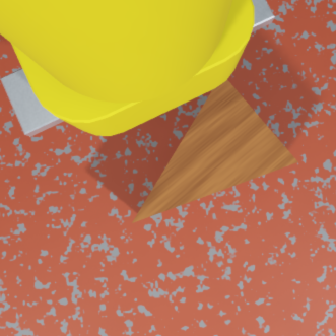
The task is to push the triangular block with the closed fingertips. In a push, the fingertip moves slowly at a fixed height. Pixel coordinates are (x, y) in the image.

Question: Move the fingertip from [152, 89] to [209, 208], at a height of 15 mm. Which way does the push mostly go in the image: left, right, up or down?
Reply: down

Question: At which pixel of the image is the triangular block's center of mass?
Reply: [214, 154]

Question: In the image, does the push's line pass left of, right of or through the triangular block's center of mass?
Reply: Left of it

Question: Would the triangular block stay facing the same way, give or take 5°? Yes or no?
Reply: No
